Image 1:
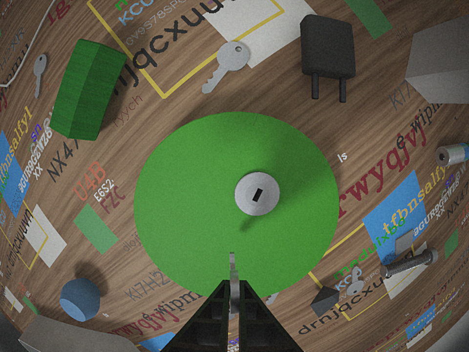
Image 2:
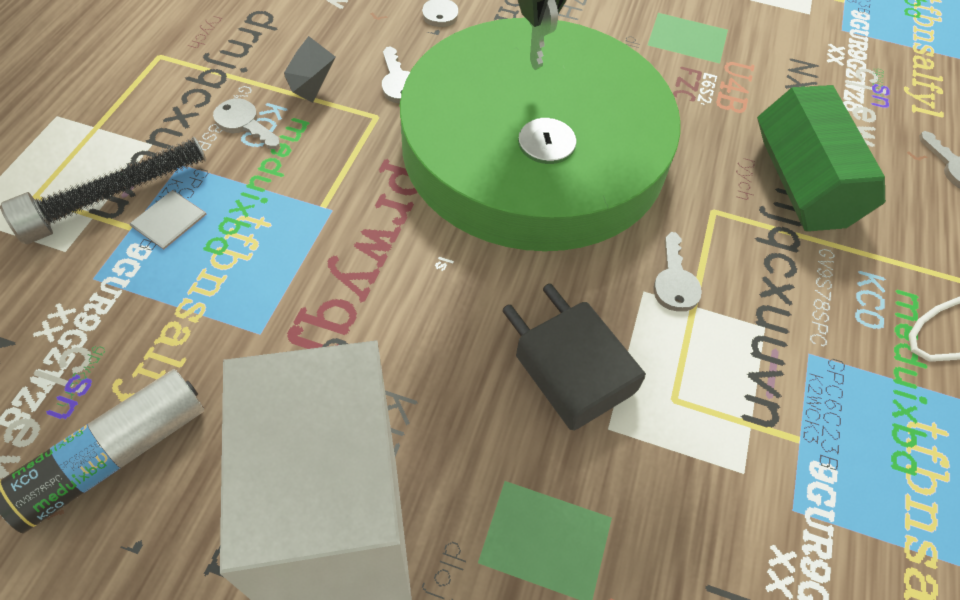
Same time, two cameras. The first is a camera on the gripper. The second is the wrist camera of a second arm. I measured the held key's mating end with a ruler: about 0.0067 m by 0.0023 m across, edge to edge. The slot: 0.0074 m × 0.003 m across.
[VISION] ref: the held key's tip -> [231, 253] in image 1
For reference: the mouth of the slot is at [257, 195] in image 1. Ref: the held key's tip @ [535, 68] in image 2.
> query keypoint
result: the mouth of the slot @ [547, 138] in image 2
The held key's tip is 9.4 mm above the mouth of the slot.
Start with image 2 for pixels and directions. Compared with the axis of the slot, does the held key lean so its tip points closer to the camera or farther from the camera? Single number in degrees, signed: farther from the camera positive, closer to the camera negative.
1

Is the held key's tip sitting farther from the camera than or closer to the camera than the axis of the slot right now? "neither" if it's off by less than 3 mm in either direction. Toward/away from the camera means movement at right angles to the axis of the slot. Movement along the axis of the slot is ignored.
Farther

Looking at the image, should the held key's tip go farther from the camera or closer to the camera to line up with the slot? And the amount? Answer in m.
Closer, 0.0312 m

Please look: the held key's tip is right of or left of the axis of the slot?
Left

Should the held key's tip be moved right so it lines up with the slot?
Yes

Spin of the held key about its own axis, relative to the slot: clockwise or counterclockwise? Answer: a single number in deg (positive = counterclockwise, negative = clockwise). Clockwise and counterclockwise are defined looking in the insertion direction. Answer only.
23

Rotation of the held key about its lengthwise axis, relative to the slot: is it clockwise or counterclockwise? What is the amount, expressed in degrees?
Counterclockwise, 23°
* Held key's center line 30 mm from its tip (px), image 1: [234, 293]
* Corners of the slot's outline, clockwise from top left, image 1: [258, 187], [263, 190], [257, 202], [251, 200]
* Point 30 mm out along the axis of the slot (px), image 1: [265, 220]
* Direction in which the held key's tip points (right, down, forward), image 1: [-0.05, -0.26, 0.96]
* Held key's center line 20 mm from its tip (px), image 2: [539, 29]
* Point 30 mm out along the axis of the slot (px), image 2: [557, 82]
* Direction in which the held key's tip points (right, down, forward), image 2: [0.00, 0.53, 0.85]
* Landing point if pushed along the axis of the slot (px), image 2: [533, 85]
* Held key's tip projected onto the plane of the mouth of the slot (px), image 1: [231, 244]

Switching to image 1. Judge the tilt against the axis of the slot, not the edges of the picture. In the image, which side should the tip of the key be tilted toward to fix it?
Right

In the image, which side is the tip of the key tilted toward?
Left
